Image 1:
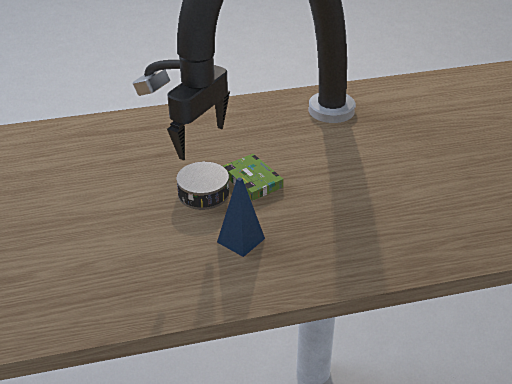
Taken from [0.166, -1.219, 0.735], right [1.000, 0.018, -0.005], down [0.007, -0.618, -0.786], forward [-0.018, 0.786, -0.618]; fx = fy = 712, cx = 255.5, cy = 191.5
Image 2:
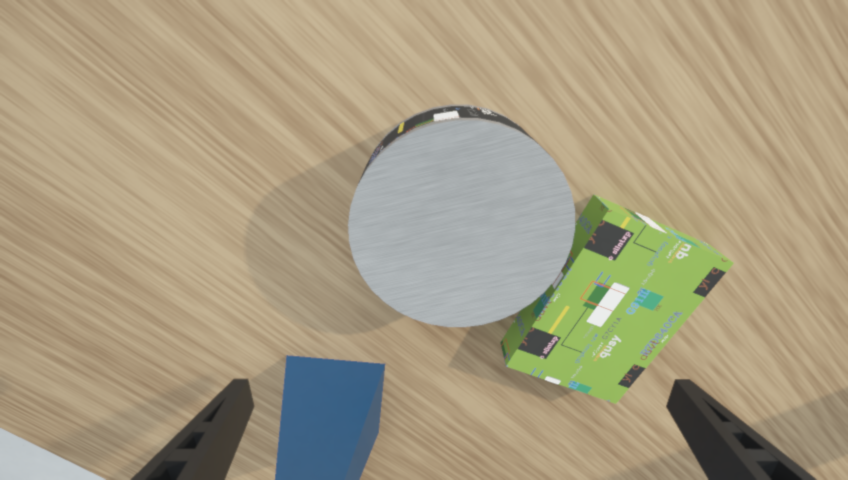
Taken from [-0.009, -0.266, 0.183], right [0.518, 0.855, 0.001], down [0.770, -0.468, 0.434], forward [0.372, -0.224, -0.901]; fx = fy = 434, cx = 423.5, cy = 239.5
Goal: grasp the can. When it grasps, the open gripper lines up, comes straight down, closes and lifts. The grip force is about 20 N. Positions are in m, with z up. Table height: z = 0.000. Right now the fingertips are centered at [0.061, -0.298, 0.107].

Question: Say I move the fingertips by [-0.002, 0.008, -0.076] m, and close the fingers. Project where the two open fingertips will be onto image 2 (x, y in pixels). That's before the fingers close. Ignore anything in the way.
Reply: [334, 232] and [588, 232]

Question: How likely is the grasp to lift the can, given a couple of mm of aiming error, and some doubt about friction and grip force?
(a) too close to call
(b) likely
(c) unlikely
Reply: b
